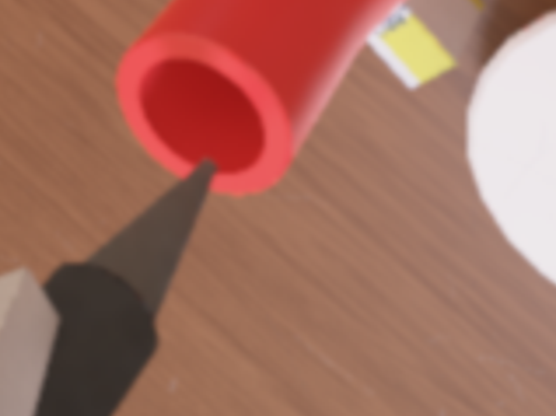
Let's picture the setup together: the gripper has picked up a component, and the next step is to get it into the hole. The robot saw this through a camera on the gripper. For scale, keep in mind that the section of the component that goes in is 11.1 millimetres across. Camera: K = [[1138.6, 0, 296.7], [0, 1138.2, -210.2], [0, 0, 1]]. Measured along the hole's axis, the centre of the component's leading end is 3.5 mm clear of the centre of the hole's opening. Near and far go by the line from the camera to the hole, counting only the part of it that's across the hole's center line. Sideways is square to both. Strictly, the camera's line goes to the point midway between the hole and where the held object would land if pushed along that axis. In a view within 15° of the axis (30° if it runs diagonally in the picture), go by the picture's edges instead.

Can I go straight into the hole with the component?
Not yet. Swing the component's tail end 4 degrees to the near side, pivoting on its leading end. Move the component 4.5 mm left. Then slide it straight in.
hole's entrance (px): [200, 117]
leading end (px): [210, 165]
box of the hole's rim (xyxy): [138, 57, 265, 174]
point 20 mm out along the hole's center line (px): [117, 231]
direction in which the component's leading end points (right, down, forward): [0.45, -0.45, 0.77]
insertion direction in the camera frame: [0.40, -0.41, 0.82]
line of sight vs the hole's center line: 50 degrees
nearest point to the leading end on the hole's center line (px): [187, 135]
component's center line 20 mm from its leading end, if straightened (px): [126, 288]
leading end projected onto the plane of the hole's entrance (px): [223, 147]
